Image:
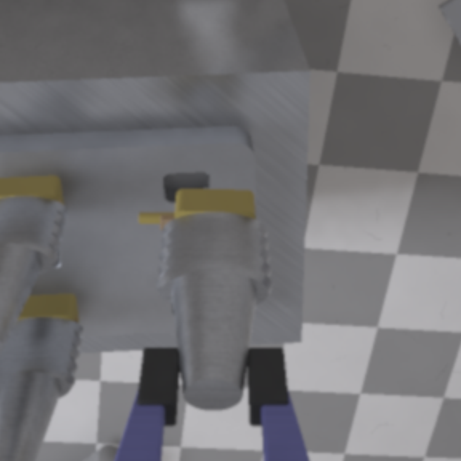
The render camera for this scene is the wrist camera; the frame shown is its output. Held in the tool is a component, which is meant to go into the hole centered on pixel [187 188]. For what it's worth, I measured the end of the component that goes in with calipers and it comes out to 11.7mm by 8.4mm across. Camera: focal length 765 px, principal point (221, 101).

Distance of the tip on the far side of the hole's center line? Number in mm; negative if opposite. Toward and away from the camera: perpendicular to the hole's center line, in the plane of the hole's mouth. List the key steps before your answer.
Tip at (215, 193), hole at (187, 188)
Gap along the axis ≈ 17.9 mm
Pushed straight in, it lands at (213, 160)
Its miss has a component of 26.6 px nearer to the camera
Scale that way ≈ 2.88 px/mm
Offset = 26.6 / 2.88 = 9.2 mm
Answer: -9.2
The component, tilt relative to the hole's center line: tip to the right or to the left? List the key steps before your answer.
Tip at (215, 193)
50 mm back along its center line: (213, 320)
If it were straight, that would be at (224, 319)
The difference has a component of 10.3 px to the left
At about 4.63 px/mm, that's 10.3 / 4.63 = 2.2 mm
Its back end leans asin(2.2 / 50) = 3° that way, so its tip points to the right
Answer: right
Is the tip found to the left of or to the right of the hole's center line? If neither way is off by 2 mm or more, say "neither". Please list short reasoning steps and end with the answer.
Tip at (215, 193), hole at (187, 188)
Gap along the axis ≈ 17.9 mm
Pushed straight in, it lands at (213, 160)
Its miss has a component of 27.1 px to the right
Scale that way ≈ 3.36 px/mm
Offset = 27.1 / 3.36 = 8.1 mm
Answer: right
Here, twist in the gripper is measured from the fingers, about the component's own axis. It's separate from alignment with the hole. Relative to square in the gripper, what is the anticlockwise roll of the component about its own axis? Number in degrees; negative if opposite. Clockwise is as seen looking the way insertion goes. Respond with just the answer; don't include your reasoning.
-1
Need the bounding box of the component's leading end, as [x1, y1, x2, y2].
[205, 187, 225, 199]
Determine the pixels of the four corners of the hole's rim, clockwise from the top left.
(164, 174), (208, 172), (209, 201), (165, 203)
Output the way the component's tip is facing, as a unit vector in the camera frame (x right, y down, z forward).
[0.00, -0.44, 0.90]
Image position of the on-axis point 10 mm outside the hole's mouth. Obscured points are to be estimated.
(187, 206)
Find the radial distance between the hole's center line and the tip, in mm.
12.3
